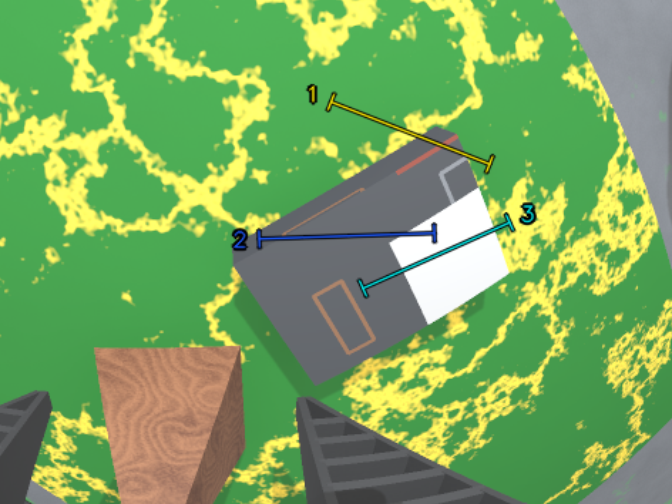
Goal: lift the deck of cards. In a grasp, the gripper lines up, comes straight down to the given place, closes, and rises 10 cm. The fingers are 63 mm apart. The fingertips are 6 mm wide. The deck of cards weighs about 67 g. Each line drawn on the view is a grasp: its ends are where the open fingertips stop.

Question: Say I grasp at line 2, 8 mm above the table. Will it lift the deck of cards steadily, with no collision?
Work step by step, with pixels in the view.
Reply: Open fingertips: (259, 238) and (434, 233)
Way in: a finger hits the deck of cards at (442, 249).
Answer: No.
